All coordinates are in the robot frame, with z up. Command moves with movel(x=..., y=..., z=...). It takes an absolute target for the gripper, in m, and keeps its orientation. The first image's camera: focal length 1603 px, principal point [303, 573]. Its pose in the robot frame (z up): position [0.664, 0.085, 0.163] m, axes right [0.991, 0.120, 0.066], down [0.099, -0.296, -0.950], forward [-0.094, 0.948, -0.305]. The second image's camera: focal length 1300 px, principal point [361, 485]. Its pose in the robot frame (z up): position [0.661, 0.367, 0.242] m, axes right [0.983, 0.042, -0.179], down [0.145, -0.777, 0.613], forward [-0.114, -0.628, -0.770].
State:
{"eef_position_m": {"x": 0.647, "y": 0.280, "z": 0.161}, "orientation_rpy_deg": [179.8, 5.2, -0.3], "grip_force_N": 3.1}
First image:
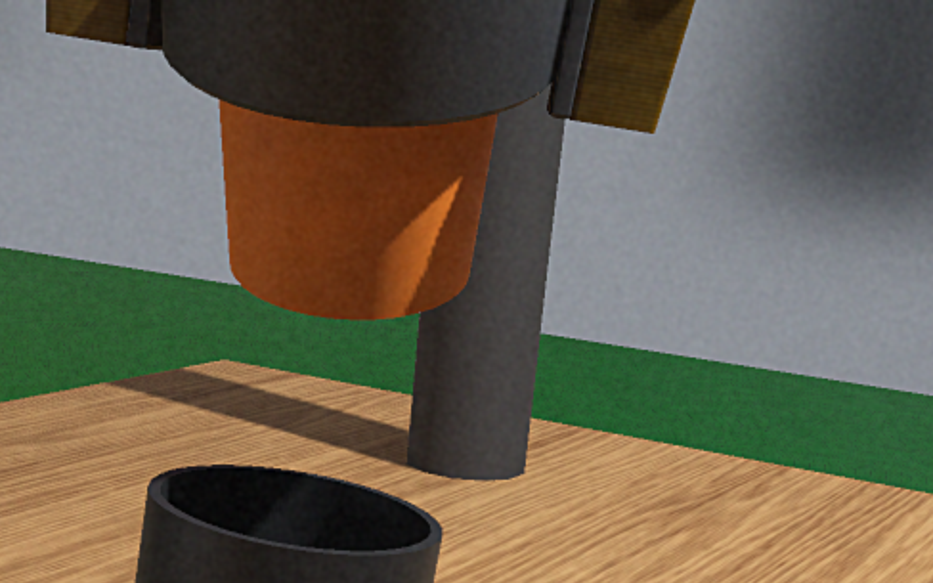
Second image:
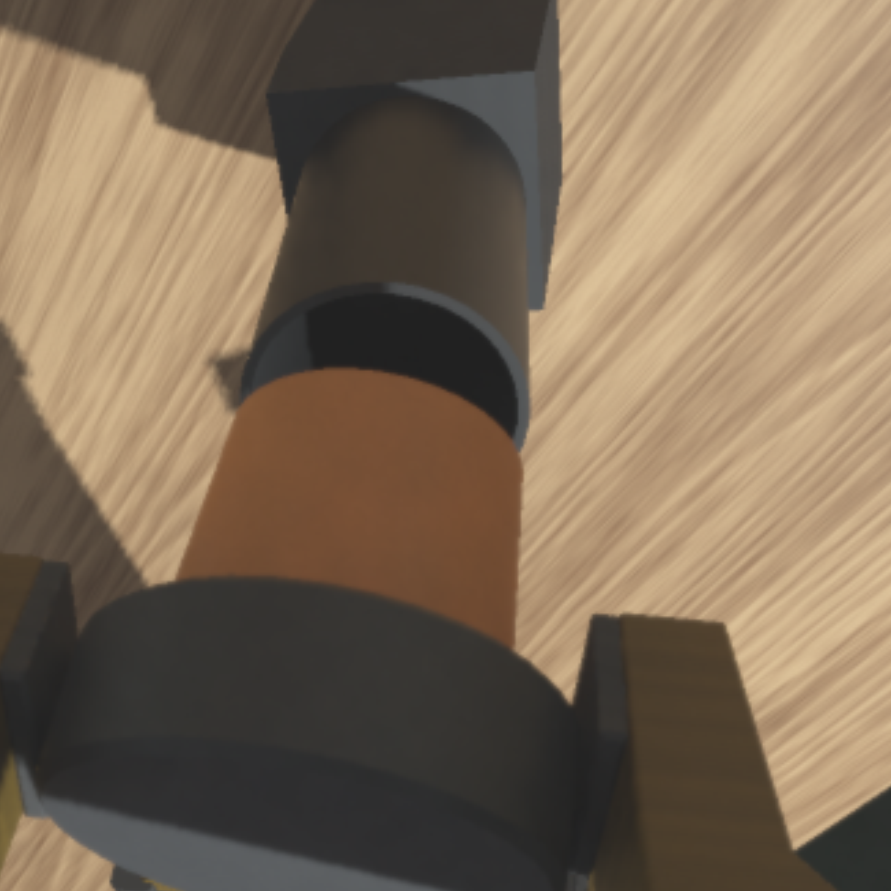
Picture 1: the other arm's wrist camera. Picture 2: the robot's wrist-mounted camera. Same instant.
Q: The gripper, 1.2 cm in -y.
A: movel(x=0.647, y=0.268, z=0.161)
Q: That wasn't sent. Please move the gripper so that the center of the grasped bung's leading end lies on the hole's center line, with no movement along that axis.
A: movel(x=0.646, y=0.267, z=0.161)
